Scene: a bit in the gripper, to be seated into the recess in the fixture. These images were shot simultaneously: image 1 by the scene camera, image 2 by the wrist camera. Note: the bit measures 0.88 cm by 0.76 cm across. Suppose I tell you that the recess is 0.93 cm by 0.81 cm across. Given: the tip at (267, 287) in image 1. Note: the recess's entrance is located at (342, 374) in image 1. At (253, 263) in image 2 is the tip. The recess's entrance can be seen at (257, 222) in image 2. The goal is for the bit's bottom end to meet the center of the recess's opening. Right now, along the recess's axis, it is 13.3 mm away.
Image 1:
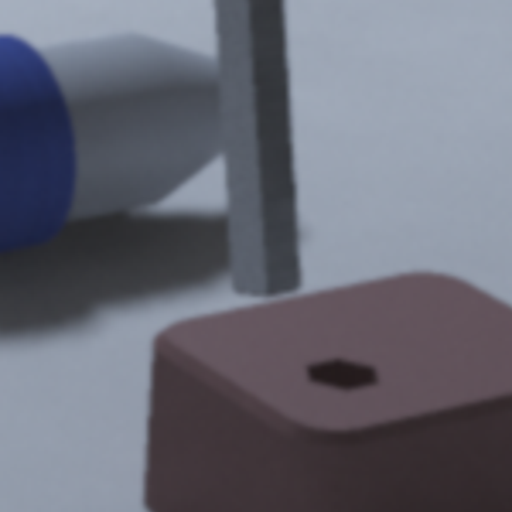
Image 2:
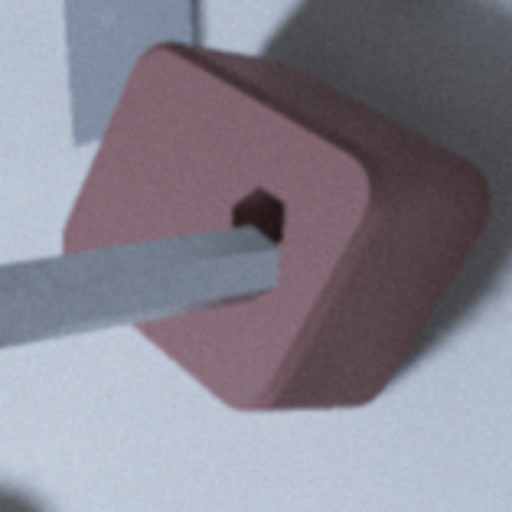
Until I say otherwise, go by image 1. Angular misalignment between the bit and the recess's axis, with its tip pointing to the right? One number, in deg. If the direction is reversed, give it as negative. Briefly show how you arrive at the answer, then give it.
Tip at (267, 287)
30 mm back along its center line: (251, 32)
If it were straight, that would be at (286, 38)
The difference has a component of 35.6 px to the left
At about 9.16 px/mm, that's 35.6 / 9.16 = 3.9 mm
Its tail end leans asin(3.9 / 30) = 7° that way, so its tip points to the right
Answer: 7
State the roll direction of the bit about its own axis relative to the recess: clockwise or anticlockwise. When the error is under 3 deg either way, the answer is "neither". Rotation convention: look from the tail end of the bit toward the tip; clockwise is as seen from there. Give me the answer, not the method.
Clockwise
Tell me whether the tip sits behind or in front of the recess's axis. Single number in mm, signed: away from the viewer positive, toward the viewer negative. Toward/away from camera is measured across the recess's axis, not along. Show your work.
Image 1: tip at (267, 287), recess at (342, 374)
Image 2: tip at (253, 263), recess at (257, 222)
Let g be the gap along the axis, d the offset away from image 1's camera, and s the offset to the right in image 1
s ≈ -9.2 mm
In image 1 it looks 9.2 mm out along the axis: 0.92 g + 0.4 d = 9.2
In image 2 it looks 4.7 mm across the axis (down is positive): 0.46 d - 0.89 s = 4.7
Solving: g = 13.3 mm, d = -7.6 mm
Answer: -7.6
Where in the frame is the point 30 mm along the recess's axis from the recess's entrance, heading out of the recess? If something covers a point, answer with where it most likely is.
(363, 133)
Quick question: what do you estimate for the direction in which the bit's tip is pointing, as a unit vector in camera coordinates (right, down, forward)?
[0.12, 0.95, 0.30]
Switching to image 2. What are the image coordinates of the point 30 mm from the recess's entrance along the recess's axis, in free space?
(84, 209)
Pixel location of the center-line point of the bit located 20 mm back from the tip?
(125, 285)
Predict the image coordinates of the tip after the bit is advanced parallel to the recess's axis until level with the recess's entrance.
(327, 267)
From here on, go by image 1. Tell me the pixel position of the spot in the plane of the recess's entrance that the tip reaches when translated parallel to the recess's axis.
(259, 393)
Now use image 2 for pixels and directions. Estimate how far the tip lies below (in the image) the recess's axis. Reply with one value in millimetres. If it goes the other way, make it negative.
5.0
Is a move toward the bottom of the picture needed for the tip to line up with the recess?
No
